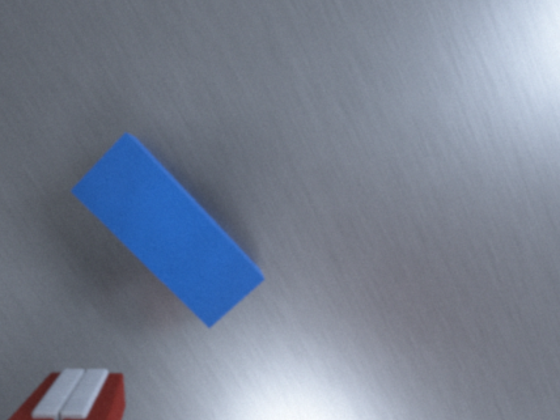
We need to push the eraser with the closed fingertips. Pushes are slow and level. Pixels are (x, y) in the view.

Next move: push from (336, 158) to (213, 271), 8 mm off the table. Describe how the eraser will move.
It slides, and turns clockwise by about 35° (seen from above).
